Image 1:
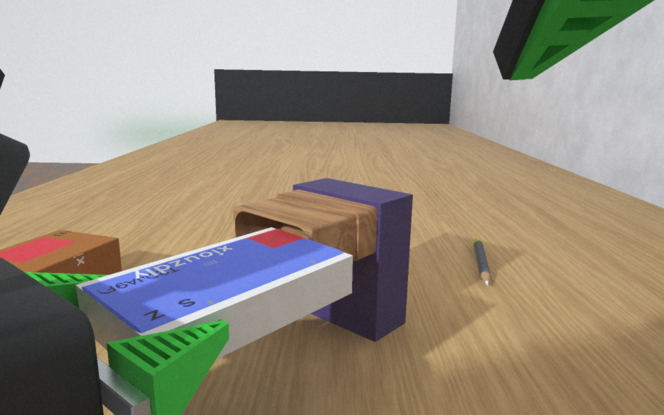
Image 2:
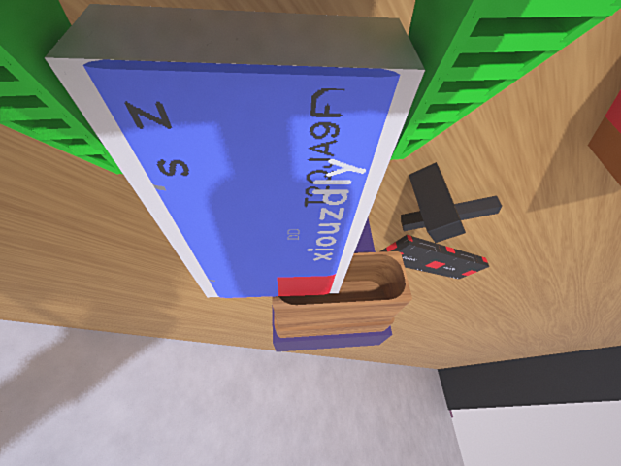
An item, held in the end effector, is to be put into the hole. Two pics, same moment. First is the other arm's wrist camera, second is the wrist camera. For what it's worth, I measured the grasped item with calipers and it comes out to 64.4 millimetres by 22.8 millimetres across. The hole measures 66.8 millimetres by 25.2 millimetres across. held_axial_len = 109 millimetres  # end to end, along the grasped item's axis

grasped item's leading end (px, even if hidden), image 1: (308, 257)
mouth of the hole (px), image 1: (270, 239)
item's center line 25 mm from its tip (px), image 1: (273, 270)
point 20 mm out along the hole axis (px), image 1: (243, 247)
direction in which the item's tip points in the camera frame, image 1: [0.68, -0.20, 0.71]
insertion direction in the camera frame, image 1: [0.66, -0.18, 0.73]
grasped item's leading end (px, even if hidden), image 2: (275, 275)
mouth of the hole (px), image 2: (340, 278)
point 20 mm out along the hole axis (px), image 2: (345, 261)
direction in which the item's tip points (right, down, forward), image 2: [-0.06, 0.54, 0.84]
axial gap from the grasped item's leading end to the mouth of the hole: 1.4 mm
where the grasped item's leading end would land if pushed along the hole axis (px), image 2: (275, 276)
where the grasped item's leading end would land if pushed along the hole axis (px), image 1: (310, 257)
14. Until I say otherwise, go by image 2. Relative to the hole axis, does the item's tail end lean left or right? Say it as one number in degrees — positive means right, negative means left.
1.5
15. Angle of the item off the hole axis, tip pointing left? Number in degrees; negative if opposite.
1.5
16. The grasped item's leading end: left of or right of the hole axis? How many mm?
33.3 mm left
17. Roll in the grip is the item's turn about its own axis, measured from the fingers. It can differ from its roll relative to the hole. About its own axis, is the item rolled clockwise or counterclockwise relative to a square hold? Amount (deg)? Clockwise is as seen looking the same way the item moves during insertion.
2.0 deg clockwise
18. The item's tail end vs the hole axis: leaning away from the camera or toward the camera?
away
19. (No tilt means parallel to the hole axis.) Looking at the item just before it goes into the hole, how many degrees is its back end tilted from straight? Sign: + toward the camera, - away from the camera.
-1.6°
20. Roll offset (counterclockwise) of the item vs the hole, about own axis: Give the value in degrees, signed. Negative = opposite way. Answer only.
-0.7
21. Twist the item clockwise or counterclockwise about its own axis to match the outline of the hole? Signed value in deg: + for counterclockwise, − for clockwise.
0.7
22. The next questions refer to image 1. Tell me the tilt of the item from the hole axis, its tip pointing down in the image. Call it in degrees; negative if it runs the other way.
-0.5
